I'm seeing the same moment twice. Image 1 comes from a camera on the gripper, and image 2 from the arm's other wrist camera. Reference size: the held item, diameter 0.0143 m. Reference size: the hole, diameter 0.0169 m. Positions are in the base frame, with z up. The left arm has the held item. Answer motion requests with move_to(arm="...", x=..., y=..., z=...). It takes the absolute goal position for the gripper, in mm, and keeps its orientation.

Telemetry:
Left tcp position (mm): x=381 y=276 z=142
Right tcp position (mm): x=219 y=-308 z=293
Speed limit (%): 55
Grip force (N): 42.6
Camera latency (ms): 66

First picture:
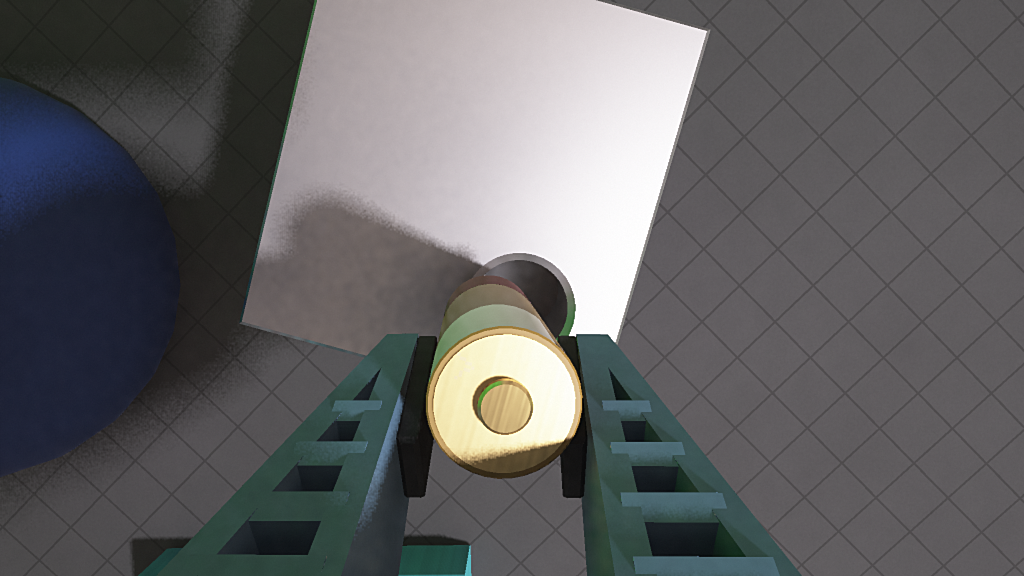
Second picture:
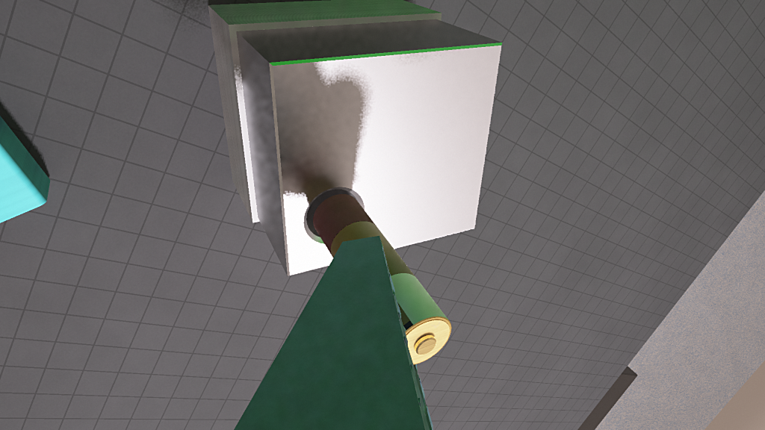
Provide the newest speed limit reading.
55%
